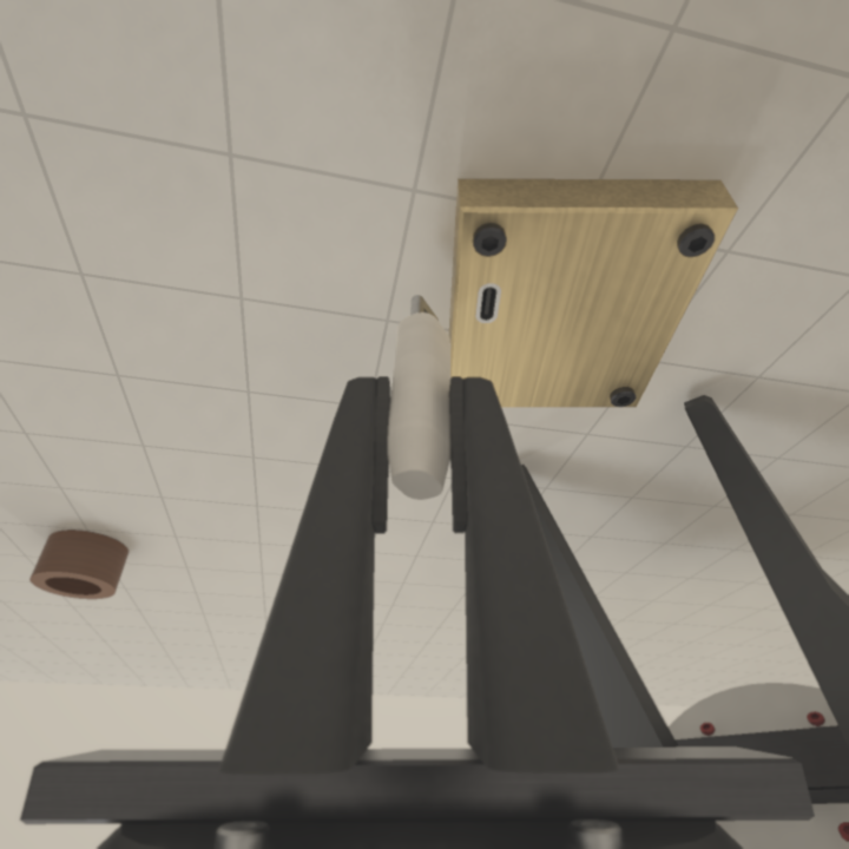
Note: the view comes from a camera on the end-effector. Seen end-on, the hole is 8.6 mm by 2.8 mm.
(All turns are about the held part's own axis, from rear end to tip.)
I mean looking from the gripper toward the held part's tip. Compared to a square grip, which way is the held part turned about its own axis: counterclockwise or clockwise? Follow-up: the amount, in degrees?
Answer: counterclockwise, 30°
